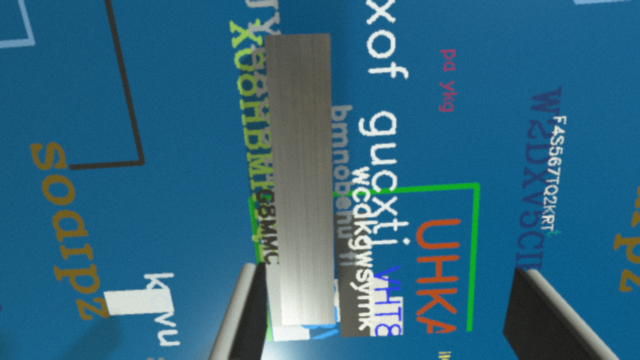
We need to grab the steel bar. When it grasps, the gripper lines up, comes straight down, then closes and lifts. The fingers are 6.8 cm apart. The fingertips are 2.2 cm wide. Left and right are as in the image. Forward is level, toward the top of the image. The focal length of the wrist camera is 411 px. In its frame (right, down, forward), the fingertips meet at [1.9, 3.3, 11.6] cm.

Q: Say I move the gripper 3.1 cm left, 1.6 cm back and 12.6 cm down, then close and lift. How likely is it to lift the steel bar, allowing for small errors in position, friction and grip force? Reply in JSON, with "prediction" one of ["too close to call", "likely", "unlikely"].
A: {"prediction": "likely"}

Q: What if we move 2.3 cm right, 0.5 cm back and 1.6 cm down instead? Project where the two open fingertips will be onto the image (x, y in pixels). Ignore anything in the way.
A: [345, 281] and [556, 286]

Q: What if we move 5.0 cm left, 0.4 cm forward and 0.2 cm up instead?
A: [83, 285] and [329, 291]

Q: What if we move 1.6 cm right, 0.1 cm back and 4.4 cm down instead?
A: [325, 232] and [502, 236]

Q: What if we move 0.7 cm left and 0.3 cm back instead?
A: [241, 305] and [479, 310]

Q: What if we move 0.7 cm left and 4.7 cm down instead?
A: [266, 224] and [439, 228]

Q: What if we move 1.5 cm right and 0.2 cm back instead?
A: [321, 302] and [560, 308]

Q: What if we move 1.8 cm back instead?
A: [269, 347] and [498, 353]
